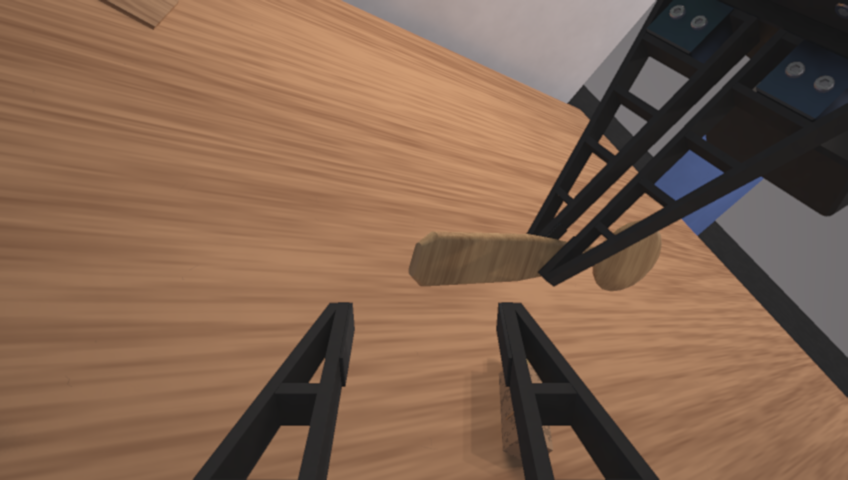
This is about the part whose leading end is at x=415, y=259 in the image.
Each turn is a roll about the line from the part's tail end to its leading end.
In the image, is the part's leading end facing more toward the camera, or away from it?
toward

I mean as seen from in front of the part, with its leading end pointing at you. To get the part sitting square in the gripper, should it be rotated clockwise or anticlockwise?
clockwise

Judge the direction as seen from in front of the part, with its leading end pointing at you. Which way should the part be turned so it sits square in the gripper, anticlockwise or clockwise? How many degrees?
14.9 deg clockwise

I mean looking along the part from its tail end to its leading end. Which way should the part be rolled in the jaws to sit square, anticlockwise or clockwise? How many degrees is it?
14.9 deg anticlockwise
